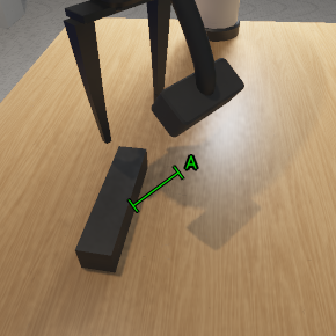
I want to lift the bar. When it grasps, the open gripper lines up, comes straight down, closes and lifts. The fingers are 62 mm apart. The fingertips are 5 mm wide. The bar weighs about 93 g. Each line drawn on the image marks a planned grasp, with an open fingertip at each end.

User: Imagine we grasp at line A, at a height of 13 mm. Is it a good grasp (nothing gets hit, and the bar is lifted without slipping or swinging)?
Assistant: No
